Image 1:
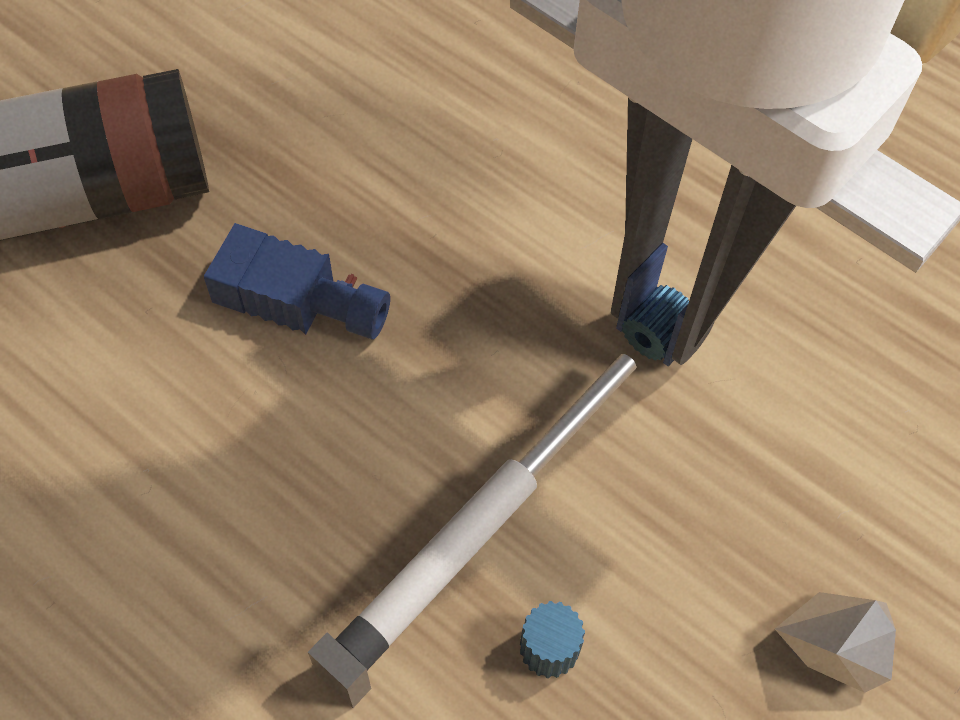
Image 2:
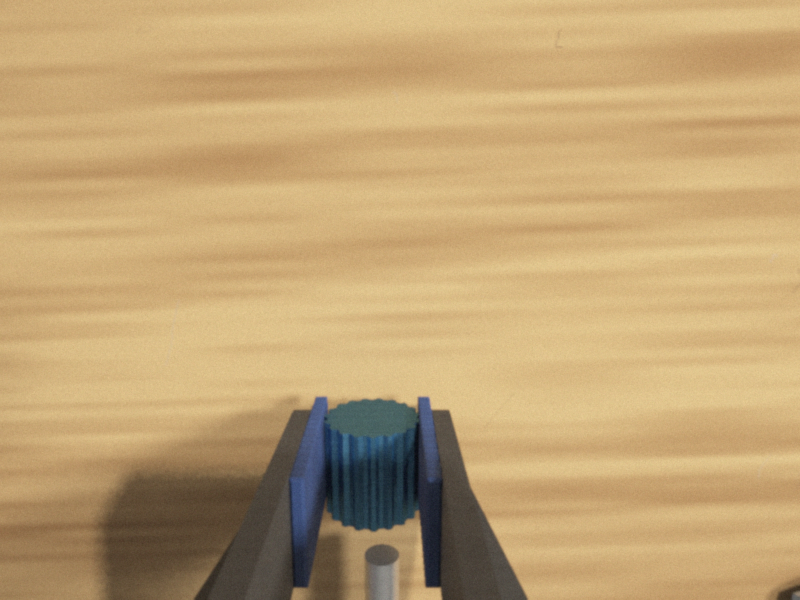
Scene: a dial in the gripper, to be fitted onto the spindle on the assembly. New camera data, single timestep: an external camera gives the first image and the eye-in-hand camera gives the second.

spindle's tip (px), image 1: (628, 361)
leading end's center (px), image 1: (643, 340)
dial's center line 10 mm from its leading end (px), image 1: (661, 320)
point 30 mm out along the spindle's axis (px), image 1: (683, 303)
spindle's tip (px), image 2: (381, 554)
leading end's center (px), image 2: (373, 504)
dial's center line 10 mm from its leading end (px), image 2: (372, 455)
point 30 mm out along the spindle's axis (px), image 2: (381, 409)
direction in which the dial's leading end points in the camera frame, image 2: [0.00, 0.98, 0.22]
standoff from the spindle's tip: 10.2 mm
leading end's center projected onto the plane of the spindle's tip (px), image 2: (373, 551)
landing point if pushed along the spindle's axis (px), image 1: (623, 360)
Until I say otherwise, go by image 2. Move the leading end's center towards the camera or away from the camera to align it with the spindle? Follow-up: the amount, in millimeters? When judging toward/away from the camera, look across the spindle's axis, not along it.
1.1 mm towards
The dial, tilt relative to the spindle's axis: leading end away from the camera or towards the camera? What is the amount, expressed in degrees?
0 degrees
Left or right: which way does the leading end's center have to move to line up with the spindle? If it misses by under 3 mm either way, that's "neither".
neither
